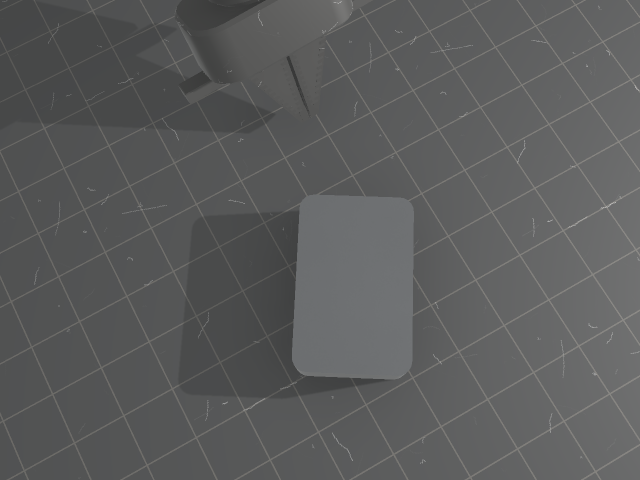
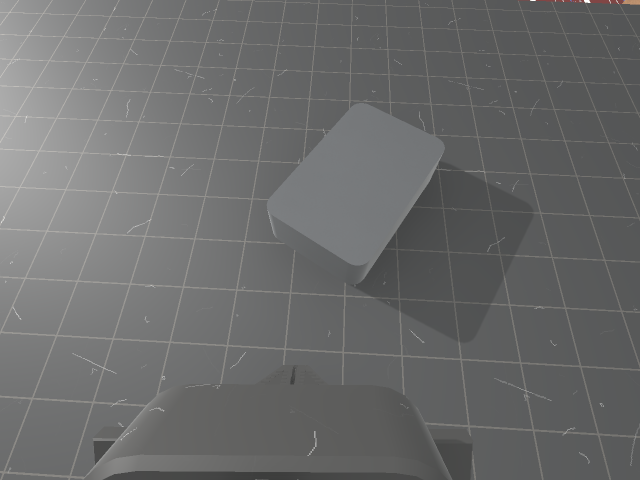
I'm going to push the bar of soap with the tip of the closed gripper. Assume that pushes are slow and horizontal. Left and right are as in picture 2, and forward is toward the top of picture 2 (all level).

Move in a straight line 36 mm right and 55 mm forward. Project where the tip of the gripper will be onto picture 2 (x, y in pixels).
(372, 255)

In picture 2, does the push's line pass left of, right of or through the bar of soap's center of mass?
Right of it

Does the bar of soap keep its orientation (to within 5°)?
No.

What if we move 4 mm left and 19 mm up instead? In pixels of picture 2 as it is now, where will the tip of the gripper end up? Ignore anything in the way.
(280, 369)
